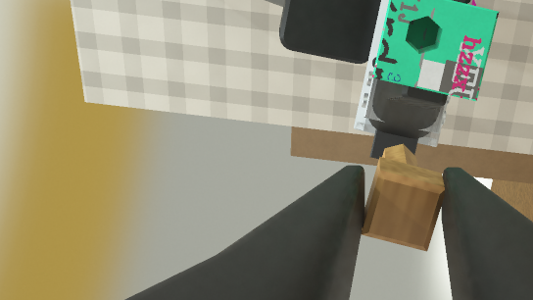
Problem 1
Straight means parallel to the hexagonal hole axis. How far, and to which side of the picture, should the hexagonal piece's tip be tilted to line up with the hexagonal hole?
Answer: 2° to the right

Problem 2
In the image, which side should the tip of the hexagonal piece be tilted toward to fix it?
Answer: Right

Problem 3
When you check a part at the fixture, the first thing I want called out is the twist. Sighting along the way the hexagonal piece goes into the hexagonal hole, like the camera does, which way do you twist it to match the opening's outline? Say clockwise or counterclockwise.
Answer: counterclockwise

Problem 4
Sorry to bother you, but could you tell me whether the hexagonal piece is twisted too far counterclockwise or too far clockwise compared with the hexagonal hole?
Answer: Clockwise

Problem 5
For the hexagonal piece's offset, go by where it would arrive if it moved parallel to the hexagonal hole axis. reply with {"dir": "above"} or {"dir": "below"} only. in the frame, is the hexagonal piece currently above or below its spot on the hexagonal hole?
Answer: {"dir": "below"}

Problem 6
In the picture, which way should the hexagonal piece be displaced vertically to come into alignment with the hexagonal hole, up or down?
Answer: Up

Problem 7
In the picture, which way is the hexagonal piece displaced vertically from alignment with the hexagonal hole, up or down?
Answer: Down

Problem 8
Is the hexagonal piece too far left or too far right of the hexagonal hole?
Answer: left

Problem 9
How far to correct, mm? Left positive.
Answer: -6 mm
